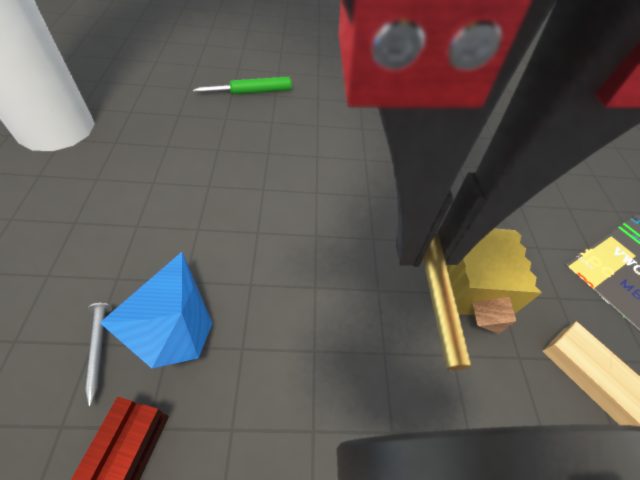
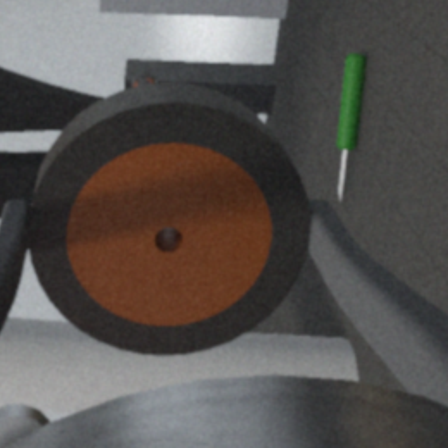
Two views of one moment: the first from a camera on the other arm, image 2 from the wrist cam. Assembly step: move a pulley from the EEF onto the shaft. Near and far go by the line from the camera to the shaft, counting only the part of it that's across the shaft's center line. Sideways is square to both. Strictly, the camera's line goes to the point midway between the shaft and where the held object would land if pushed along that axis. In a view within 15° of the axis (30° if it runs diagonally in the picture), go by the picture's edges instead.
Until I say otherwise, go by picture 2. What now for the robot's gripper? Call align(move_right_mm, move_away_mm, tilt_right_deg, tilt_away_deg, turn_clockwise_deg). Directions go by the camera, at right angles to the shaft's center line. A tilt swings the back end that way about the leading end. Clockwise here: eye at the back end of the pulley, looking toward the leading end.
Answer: align(0.0, 0.0, 0, 0, 0)
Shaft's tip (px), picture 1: [458, 367]
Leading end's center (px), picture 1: [474, 438]
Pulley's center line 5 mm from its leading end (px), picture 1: [482, 471]
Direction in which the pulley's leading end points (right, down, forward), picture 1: [-0.03, -0.84, 0.54]
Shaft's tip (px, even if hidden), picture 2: [159, 184]
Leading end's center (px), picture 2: [163, 209]
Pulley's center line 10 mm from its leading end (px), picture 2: [167, 231]
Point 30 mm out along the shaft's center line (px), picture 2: [170, 251]
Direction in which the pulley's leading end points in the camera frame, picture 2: [0.00, -0.44, 0.90]
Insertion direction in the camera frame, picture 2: [0.00, -0.44, 0.90]
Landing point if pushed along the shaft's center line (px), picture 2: [159, 184]
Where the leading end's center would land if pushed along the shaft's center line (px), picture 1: [458, 367]
